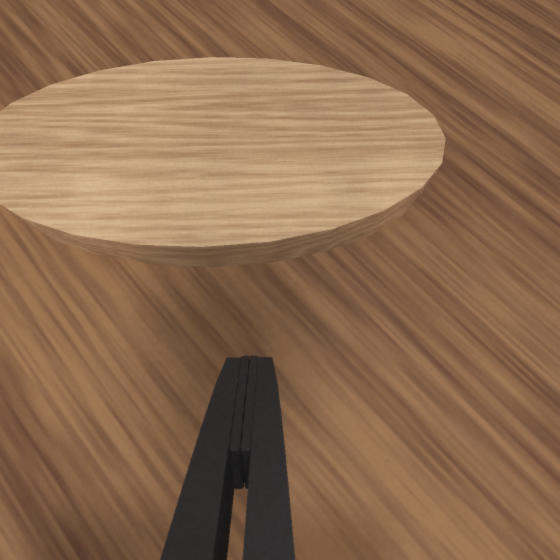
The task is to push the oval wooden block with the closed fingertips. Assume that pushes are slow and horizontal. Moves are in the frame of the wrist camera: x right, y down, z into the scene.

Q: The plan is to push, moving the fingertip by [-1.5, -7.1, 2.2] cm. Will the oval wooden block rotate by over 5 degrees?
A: No.
